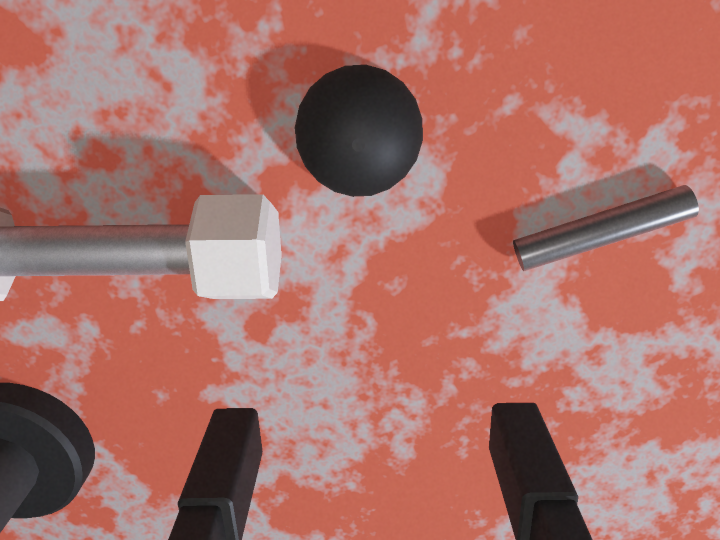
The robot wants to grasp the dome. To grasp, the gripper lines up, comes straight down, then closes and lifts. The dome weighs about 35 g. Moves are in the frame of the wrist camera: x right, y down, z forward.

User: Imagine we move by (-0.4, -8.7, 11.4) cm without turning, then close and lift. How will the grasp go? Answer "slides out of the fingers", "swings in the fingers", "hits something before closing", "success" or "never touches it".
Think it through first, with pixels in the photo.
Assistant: Open fingertips: (296, 167) and (421, 164)
Their height above the table: 1.9 cm
Way in: clear.
The fingers overlap it by 1.1 cm from their tips.
They meet a corner or a slope.
That's too steep for friction to hold.
Answer: slides out of the fingers
